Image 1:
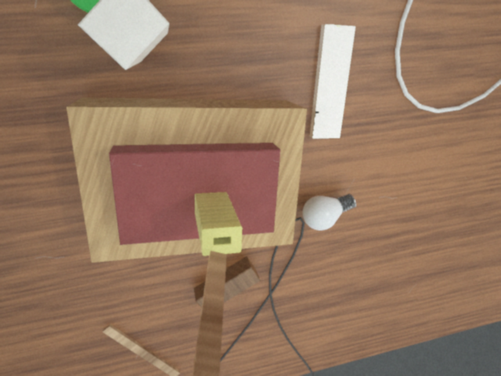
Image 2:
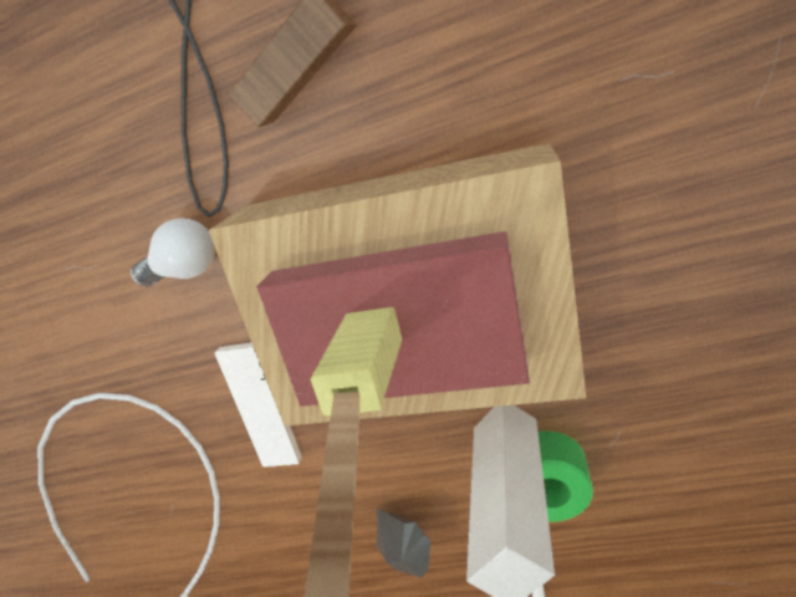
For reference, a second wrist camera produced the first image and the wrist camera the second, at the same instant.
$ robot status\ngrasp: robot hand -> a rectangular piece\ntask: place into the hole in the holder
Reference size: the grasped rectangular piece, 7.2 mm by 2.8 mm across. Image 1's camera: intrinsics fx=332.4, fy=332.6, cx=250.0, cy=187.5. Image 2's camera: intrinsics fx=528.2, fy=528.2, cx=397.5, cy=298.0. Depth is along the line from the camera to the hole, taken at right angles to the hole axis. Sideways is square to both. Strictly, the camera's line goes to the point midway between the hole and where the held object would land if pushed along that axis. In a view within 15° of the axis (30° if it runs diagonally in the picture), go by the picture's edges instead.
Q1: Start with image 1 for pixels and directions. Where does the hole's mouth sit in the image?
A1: [222, 241]
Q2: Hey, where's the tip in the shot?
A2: [217, 254]
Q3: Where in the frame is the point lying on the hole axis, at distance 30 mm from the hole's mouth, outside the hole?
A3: [234, 283]
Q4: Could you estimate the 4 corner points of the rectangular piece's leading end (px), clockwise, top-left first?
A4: [210, 250], [226, 254], [225, 259], [209, 255]
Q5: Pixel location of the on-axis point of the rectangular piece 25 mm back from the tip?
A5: [213, 293]
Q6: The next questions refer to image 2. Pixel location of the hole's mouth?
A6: [345, 393]
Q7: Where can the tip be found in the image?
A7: [347, 397]
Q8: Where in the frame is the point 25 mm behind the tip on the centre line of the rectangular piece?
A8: [341, 457]
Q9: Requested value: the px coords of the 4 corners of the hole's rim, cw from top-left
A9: [330, 389], [357, 386], [360, 397], [334, 400]
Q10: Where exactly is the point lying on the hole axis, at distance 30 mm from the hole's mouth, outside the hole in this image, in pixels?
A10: [314, 467]
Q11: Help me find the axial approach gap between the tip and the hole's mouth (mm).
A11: 6.2
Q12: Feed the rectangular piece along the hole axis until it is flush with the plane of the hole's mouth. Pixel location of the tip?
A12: [352, 384]
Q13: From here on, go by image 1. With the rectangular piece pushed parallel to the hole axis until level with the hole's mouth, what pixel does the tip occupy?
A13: [215, 247]
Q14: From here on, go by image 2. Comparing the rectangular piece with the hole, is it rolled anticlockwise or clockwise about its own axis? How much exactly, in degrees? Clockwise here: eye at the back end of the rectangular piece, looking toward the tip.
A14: 13 degrees clockwise
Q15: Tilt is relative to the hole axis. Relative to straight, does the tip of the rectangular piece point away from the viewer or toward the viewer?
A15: away
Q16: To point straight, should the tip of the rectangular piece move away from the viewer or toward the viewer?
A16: toward
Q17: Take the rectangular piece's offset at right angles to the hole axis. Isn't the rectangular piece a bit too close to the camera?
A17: Yes
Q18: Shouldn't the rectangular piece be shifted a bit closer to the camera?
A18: No
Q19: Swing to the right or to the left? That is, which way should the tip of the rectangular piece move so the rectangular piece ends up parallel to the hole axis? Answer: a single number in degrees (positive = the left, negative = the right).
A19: -9
